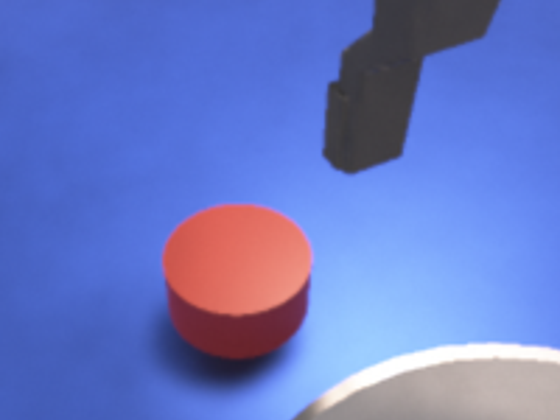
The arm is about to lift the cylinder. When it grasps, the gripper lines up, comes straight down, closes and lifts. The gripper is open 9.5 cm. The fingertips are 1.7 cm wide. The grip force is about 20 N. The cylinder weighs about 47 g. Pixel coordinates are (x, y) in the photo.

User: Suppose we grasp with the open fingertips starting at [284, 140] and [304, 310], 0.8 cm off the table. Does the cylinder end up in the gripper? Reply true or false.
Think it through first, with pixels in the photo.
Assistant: Way in: a finger hits the cylinder at [279, 283].
Answer: false
